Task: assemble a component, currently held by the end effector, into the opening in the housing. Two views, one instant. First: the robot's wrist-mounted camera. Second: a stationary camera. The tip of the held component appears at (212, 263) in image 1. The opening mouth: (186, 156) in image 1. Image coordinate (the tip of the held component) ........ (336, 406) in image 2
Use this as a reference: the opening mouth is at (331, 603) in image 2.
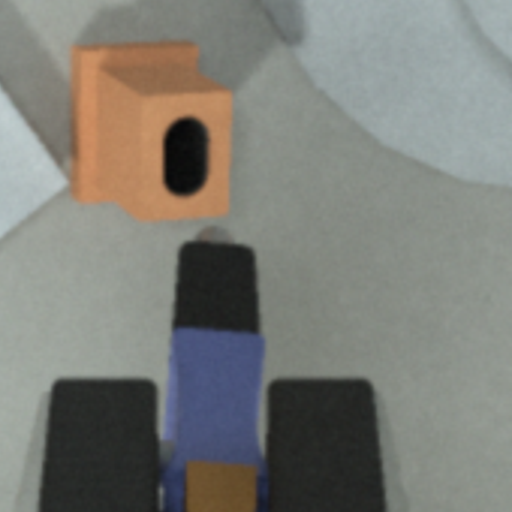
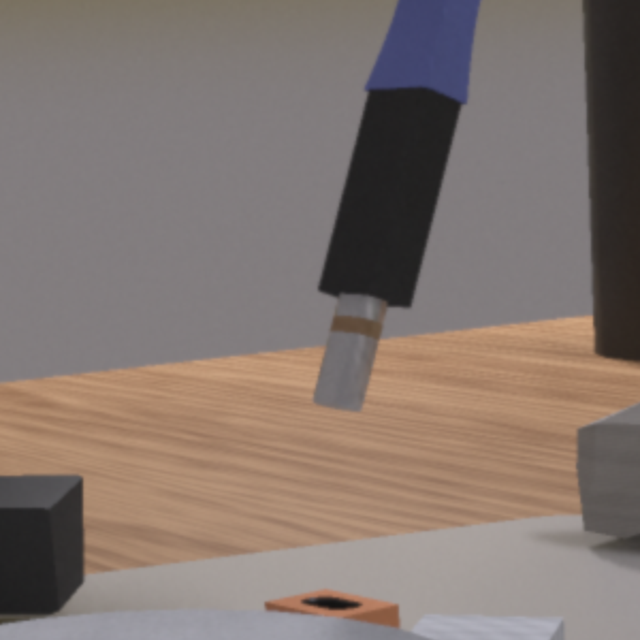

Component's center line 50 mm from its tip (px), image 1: (212, 435)
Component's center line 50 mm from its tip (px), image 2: (425, 56)
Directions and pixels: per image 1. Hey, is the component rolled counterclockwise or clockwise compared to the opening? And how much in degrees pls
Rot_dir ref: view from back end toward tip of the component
Clockwise, 3.3°
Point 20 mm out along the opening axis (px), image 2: (325, 454)
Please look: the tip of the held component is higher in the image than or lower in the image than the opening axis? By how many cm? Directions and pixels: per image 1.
Lower, 0.5 cm
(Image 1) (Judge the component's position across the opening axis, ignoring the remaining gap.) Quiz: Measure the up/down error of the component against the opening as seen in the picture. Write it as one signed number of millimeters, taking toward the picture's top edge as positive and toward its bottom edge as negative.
-5 mm
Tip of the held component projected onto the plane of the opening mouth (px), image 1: (132, 201)
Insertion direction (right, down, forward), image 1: [-0.36, -0.36, 0.86]
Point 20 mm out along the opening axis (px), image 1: (252, 201)
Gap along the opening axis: 2.5 cm
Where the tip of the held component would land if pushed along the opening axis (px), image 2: (343, 590)
